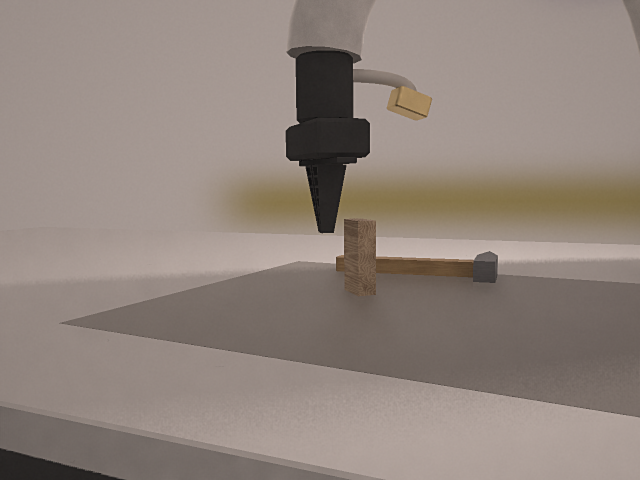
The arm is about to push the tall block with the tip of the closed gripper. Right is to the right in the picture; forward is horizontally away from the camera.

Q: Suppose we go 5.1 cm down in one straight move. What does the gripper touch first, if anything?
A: Nothing
